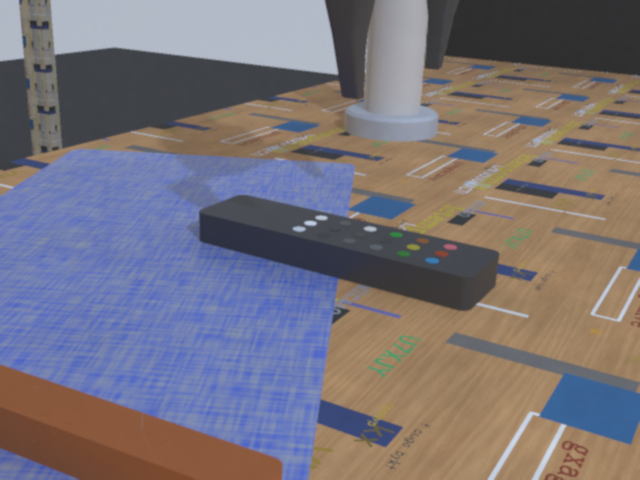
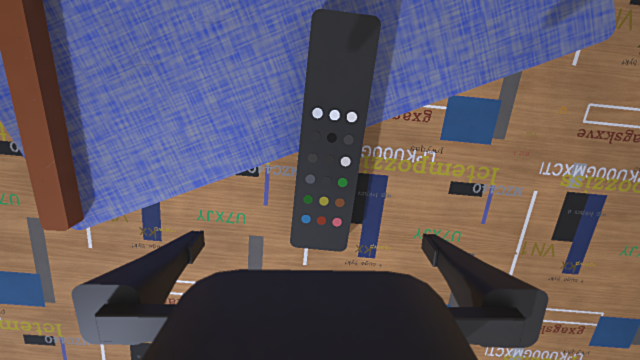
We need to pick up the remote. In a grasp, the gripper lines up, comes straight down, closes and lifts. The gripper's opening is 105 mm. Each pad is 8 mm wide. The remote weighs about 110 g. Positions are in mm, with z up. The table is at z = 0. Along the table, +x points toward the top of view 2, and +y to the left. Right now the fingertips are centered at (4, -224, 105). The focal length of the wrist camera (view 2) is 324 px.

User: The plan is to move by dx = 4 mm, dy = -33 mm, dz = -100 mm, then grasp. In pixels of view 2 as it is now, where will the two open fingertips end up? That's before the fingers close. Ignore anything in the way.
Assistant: (289, 173) and (424, 175)

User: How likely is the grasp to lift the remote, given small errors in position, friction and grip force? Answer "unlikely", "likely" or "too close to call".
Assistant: likely

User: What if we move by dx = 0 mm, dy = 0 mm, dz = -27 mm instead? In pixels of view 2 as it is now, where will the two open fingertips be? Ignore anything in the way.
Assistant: (220, 215) and (406, 218)

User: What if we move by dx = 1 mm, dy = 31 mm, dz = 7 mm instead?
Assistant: (131, 243) and (360, 246)

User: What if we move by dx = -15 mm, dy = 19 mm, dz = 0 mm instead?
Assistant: (168, 264) and (380, 267)

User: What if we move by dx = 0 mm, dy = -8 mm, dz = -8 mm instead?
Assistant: (225, 230) and (432, 233)
